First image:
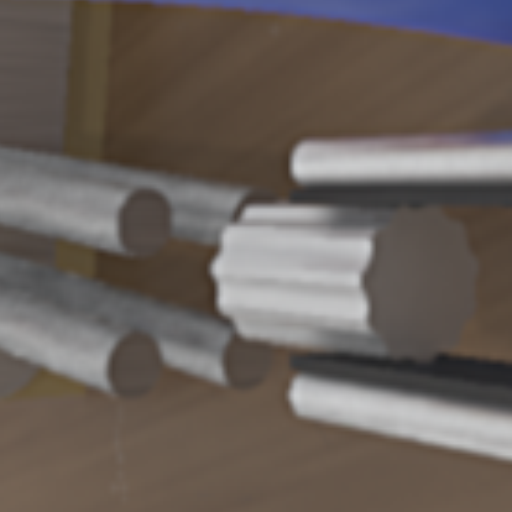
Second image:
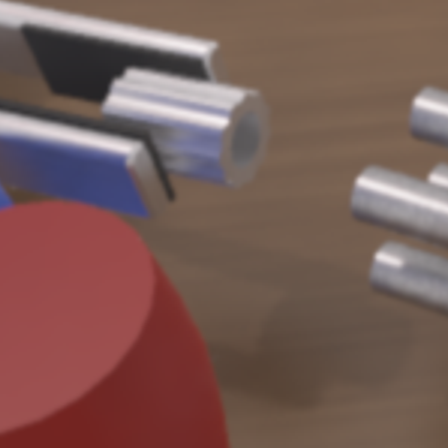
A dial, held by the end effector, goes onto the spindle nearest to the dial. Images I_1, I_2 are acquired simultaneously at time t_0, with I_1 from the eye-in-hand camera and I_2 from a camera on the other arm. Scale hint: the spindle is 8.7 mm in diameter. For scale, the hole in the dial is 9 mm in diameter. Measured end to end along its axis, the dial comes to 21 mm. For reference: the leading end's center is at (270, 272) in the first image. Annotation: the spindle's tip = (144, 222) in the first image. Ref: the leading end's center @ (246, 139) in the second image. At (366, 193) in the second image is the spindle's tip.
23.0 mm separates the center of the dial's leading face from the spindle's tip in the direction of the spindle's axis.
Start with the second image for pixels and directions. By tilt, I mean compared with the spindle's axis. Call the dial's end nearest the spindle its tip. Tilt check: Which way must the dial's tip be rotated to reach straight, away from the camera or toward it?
The tip must be rotated 3° toward the camera.
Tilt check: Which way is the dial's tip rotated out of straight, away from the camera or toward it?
The tip is rotated 3° away from the camera.
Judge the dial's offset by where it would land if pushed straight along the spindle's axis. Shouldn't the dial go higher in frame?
No
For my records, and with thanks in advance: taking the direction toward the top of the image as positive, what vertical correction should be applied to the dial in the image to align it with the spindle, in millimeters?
-2.2 mm
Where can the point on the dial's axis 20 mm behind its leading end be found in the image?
(134, 116)
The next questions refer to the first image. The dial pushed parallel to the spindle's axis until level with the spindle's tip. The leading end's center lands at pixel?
(141, 242)
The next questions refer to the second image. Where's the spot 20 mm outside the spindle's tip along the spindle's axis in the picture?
(254, 157)
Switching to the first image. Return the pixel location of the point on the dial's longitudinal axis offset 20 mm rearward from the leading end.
(416, 283)
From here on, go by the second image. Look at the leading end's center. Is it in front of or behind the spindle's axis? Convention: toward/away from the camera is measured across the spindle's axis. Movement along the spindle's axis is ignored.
behind
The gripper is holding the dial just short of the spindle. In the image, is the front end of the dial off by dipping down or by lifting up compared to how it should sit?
up
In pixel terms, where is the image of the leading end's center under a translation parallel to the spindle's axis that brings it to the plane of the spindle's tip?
(374, 180)
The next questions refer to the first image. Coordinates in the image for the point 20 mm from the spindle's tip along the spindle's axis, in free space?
(255, 245)
